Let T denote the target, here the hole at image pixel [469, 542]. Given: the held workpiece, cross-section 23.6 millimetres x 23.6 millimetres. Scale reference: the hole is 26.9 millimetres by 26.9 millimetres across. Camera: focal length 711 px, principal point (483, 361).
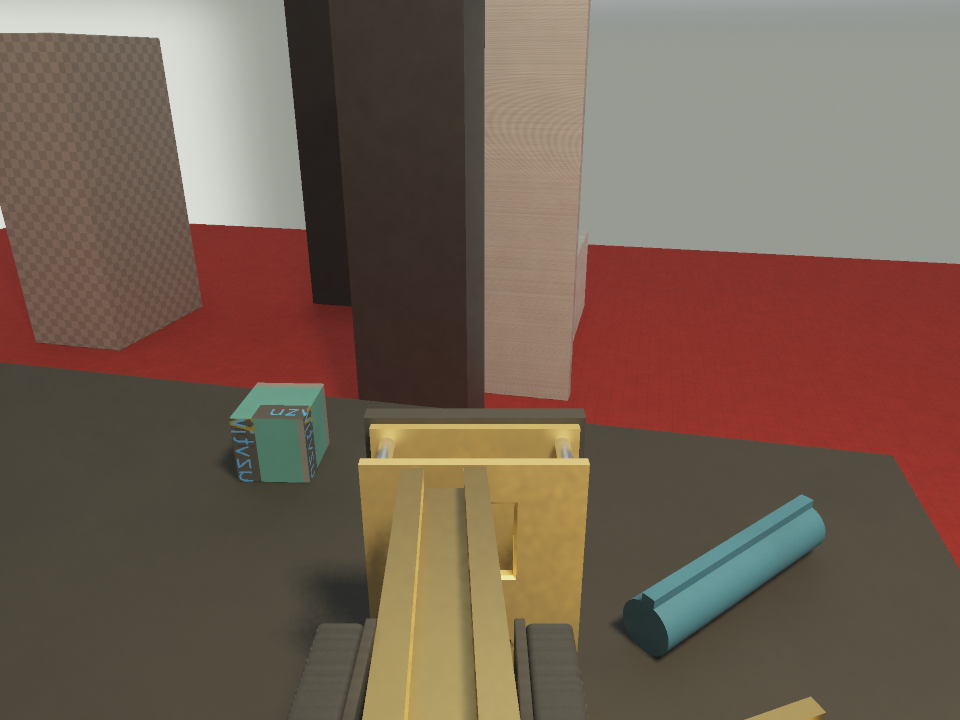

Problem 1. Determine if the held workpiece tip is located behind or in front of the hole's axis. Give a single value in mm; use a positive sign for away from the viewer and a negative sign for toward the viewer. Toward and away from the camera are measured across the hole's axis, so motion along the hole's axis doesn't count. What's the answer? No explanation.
-20.2

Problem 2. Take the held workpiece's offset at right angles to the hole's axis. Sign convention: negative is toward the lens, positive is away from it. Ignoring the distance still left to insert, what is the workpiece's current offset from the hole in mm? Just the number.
-20.2

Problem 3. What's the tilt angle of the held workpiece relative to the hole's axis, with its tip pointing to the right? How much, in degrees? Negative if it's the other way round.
-2

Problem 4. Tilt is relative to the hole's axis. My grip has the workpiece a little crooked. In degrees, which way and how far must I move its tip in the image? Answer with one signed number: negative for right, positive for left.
-2°

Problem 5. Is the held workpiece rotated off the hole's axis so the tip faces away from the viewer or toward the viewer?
Away

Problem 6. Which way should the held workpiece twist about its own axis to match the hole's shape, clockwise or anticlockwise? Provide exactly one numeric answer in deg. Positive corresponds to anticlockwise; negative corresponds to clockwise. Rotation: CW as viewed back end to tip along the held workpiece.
0

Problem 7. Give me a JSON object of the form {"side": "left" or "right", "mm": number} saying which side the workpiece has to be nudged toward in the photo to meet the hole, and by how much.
{"side": "right", "mm": 8.0}

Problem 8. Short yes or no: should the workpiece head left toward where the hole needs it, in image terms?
No

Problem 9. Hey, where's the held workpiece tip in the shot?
(444, 506)

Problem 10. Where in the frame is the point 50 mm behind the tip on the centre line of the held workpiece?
(443, 613)

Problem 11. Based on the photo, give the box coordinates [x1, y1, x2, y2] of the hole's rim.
[424, 505, 514, 577]

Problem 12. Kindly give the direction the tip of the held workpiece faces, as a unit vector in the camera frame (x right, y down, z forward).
[-0.05, -0.26, 0.96]

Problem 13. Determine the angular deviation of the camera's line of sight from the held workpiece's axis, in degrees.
26°

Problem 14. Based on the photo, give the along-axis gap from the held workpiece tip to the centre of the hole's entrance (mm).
11.1 mm

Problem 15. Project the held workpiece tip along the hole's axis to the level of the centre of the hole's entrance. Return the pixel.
(446, 484)
